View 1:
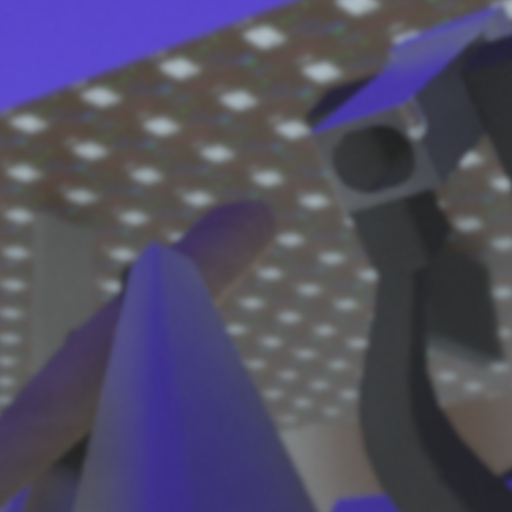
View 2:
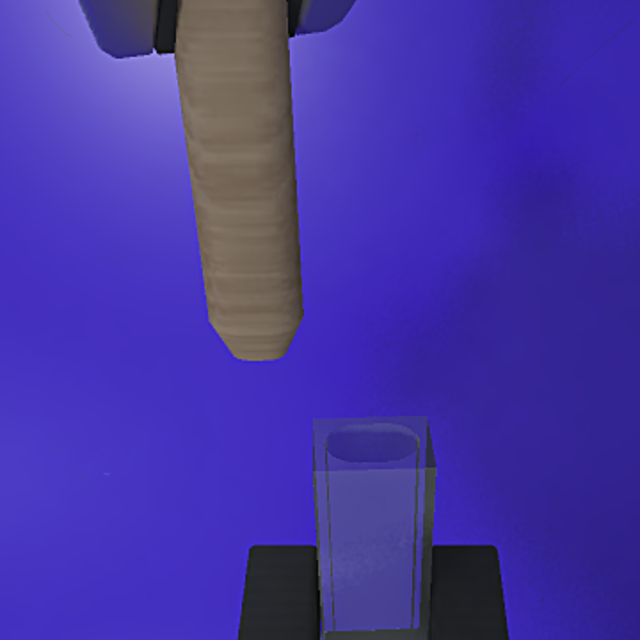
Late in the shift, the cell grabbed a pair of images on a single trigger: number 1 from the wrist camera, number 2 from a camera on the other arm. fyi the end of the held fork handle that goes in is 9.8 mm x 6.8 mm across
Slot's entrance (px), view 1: (373, 159)
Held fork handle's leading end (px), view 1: (252, 217)
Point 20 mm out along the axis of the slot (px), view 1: (312, 218)
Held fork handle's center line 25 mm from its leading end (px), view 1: (158, 309)
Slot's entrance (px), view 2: (372, 442)
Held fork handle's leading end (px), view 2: (259, 350)
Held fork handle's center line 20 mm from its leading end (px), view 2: (241, 154)
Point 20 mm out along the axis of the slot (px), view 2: (371, 275)
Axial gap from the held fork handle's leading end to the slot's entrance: 12 mm
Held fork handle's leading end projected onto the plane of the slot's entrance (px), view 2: (268, 444)
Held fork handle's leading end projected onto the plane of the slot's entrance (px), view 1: (290, 183)

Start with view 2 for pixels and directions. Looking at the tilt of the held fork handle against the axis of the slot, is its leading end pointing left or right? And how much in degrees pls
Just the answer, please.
0°

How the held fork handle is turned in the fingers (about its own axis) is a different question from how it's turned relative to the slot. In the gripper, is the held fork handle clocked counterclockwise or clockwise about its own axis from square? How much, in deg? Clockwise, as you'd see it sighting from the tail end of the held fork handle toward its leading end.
28° clockwise

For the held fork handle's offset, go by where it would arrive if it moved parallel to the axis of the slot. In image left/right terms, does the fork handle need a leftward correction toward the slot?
No

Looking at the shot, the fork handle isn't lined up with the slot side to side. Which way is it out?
Left

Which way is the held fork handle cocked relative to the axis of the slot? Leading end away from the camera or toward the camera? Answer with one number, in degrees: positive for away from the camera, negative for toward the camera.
1

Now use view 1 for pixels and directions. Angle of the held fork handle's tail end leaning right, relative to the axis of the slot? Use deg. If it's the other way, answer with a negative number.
1

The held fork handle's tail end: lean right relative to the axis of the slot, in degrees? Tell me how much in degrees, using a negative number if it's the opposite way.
1
